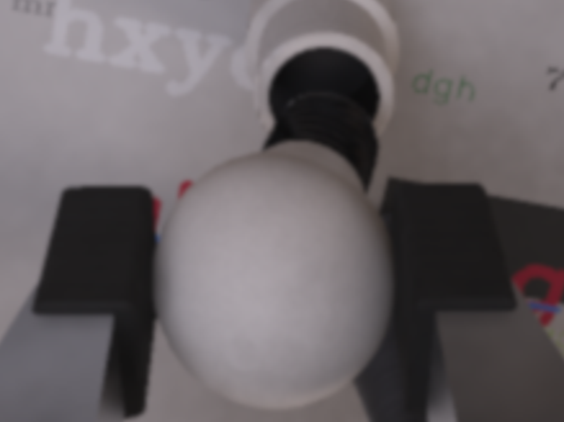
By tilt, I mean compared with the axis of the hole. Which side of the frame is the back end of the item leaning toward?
Left
